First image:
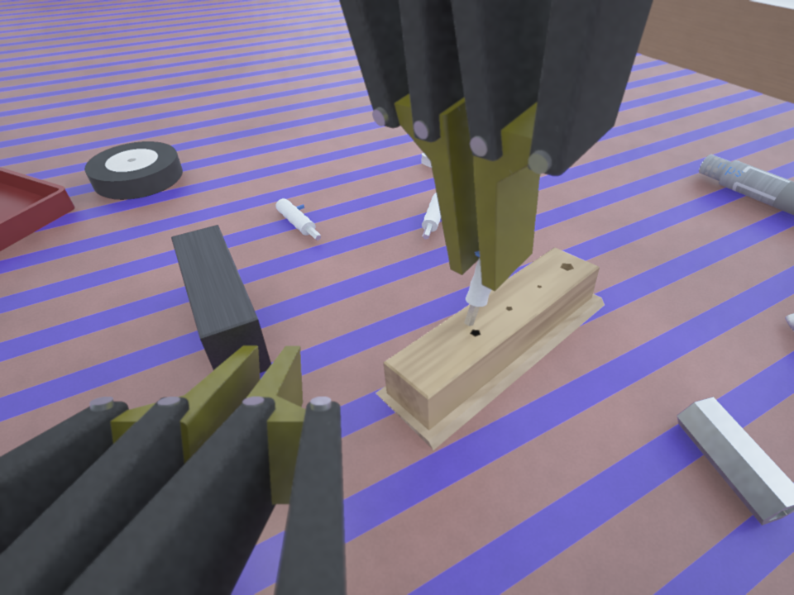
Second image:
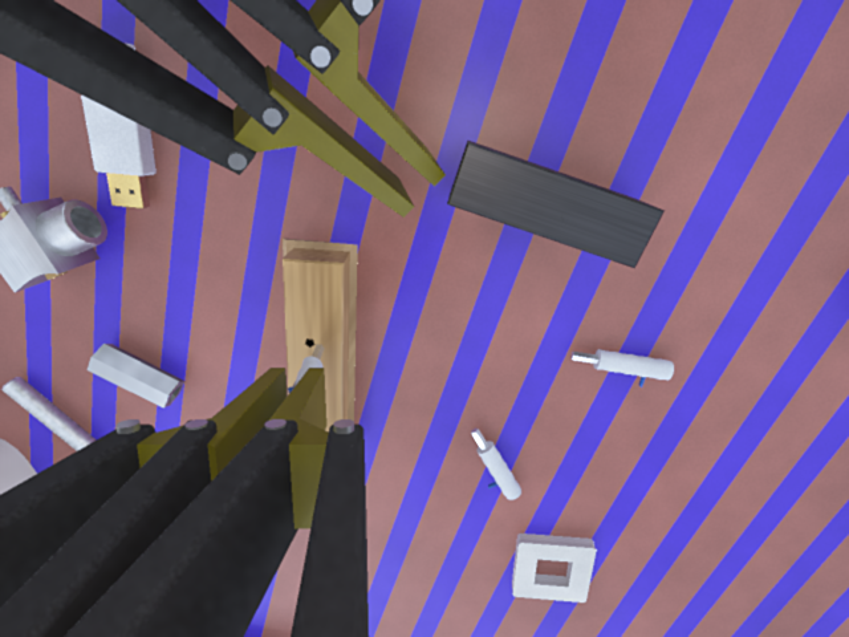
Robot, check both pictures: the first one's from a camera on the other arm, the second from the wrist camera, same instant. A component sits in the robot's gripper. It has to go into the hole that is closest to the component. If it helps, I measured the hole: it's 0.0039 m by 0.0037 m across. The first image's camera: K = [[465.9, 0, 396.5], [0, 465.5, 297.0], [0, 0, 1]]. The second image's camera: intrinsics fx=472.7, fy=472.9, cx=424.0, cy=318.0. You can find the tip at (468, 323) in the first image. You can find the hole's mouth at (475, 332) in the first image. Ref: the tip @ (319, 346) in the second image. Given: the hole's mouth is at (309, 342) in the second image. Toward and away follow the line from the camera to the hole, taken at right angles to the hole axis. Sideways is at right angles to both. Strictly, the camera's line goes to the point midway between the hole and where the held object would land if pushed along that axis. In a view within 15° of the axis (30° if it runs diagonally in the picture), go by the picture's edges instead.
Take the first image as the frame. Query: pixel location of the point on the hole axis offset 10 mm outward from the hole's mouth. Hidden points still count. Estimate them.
(476, 311)

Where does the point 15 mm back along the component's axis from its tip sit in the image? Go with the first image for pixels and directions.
(480, 287)

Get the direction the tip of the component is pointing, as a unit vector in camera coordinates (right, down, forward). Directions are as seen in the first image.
[-0.19, 0.83, 0.52]

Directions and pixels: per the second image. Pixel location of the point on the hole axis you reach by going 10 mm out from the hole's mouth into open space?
(303, 354)

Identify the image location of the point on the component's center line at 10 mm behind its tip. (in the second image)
(312, 365)

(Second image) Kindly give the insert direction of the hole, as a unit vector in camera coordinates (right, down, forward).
[-0.01, -0.38, 0.92]

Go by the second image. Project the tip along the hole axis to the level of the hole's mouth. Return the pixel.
(320, 345)

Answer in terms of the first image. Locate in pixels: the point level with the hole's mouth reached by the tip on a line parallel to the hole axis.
(468, 326)

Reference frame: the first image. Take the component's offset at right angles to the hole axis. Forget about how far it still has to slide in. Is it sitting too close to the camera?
No

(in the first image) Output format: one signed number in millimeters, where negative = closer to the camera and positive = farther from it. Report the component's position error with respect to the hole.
3

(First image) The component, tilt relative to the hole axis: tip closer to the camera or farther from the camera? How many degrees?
Closer, 9.4 deg

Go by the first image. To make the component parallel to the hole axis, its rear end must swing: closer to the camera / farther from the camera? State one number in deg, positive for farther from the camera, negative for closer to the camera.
-9.4

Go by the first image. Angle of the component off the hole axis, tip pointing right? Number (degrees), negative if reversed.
-13.2

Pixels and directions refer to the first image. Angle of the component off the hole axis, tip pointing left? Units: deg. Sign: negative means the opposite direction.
13.2

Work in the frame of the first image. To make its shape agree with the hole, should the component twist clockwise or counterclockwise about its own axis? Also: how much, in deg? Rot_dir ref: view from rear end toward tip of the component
Hard to tell from this view: probably between 14.0 deg clockwise and 21.0 deg counterclockwise. A closer look or another angle would help.
